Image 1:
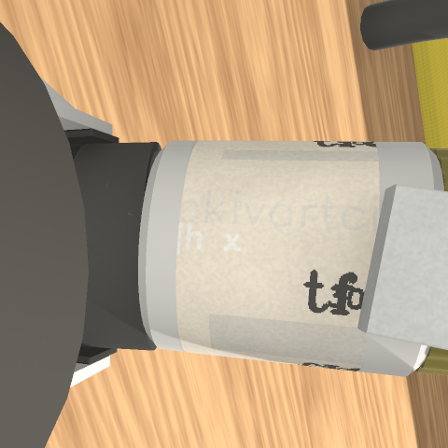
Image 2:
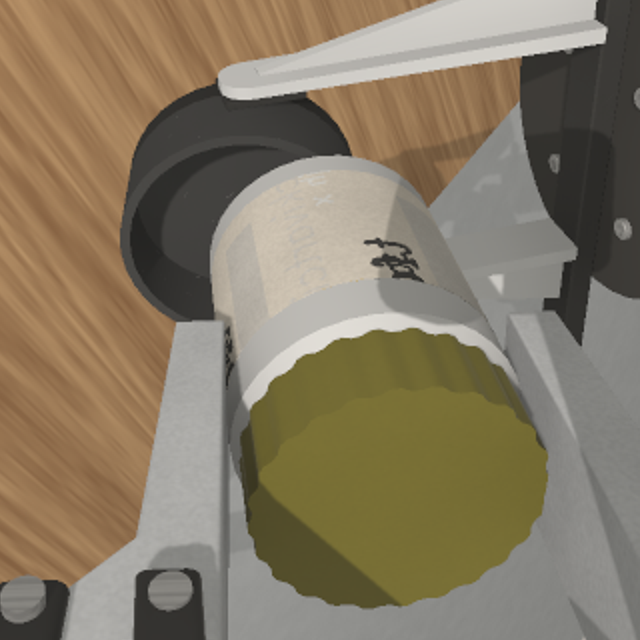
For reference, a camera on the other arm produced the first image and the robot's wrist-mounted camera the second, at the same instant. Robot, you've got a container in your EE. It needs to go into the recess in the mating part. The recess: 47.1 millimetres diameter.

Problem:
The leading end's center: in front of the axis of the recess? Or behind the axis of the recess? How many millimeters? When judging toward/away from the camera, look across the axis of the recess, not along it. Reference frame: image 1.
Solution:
In front, 15.6 mm
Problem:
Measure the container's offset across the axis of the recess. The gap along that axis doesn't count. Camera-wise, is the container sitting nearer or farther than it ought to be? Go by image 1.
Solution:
nearer
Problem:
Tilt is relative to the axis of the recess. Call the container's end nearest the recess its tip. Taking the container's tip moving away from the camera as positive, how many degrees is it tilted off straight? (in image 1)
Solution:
4.8°
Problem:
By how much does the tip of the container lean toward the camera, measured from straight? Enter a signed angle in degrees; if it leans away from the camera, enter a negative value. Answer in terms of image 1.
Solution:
-4.8°
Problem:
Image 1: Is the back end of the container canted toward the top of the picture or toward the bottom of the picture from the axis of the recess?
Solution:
Down
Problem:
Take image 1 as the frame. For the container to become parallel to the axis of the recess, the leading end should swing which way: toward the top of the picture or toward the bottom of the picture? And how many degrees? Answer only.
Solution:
Down, 2.6°
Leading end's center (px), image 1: (161, 244)
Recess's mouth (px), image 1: (157, 246)
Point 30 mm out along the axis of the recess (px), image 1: (283, 248)
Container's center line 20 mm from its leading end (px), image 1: (253, 250)
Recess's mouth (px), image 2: (244, 243)
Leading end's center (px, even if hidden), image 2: (321, 250)
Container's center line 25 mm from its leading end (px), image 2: (345, 328)
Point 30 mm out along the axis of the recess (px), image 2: (247, 344)
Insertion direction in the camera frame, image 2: [-0.02, -0.49, 0.87]
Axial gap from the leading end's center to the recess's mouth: 2.9 mm
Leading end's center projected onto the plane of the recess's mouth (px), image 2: (320, 241)
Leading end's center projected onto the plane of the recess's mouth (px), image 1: (148, 244)
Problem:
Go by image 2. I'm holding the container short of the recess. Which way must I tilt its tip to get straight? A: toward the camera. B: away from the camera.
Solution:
A
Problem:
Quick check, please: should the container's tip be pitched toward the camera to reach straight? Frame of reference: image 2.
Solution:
Yes
